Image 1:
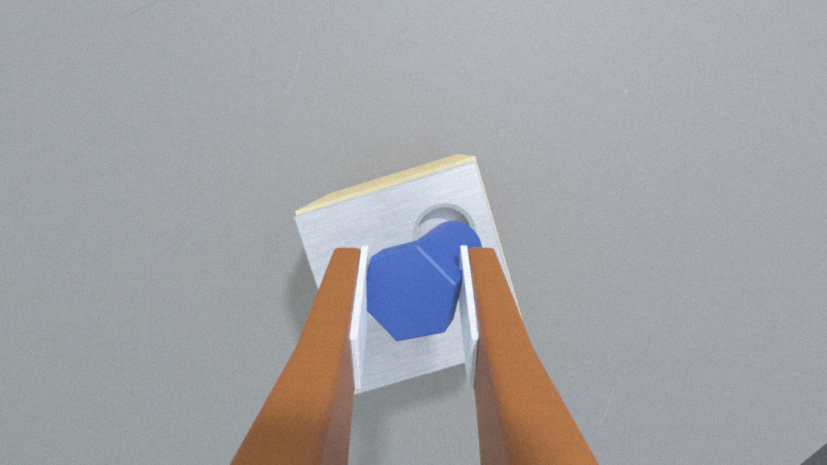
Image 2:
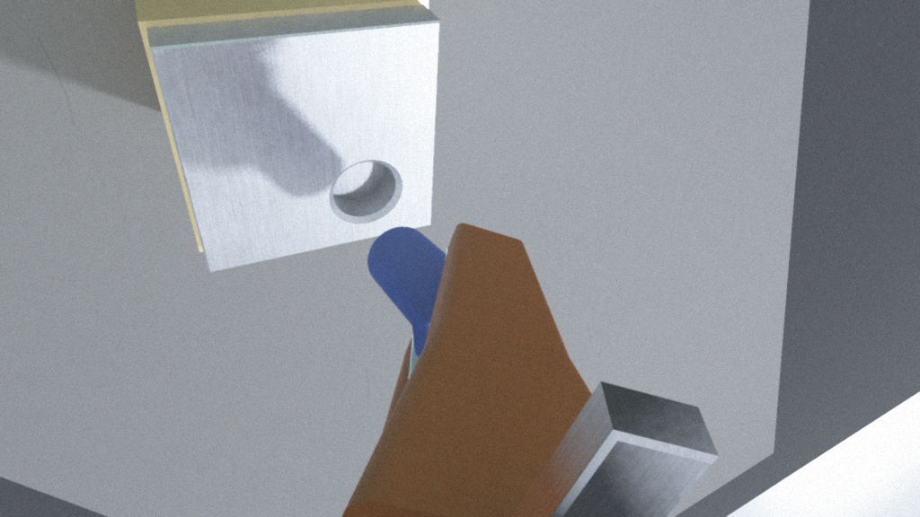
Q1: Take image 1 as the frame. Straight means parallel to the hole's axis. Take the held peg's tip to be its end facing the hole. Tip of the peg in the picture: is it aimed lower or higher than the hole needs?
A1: higher
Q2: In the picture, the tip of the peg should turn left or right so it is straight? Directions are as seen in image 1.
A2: left
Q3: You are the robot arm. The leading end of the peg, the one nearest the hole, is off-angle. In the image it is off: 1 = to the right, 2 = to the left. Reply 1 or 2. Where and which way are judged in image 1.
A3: 1
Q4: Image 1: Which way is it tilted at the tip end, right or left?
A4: right
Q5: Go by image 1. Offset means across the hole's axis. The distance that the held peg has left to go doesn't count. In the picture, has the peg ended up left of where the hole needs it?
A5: No
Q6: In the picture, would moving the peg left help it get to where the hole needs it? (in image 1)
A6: Yes
